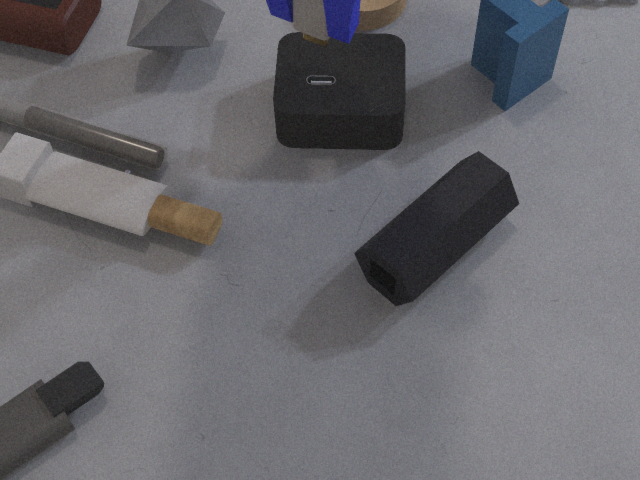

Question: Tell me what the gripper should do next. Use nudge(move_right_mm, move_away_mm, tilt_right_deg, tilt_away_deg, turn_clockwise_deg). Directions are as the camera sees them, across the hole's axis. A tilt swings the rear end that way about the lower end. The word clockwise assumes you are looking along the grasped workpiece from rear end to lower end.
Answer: nudge(1.4, -6.0, -1, 8, -22)
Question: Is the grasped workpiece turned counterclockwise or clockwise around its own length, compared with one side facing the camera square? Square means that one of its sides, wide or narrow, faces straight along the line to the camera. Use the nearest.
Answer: Clockwise
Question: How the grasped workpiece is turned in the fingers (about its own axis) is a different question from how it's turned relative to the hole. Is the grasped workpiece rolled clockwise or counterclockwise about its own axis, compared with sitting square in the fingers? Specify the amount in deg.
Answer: 0°
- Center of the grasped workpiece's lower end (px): [315, 39]
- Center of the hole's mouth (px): [321, 80]
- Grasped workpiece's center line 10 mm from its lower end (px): [315, 20]
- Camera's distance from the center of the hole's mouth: 32.4 cm
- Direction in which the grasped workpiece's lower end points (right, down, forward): [0.00, 0.42, 0.91]
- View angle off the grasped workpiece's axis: 37°
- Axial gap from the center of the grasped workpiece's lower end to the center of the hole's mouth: 12.2 mm
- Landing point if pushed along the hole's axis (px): [316, 66]
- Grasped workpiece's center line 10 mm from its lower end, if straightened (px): [314, 16]
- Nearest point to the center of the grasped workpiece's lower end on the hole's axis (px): [320, 53]
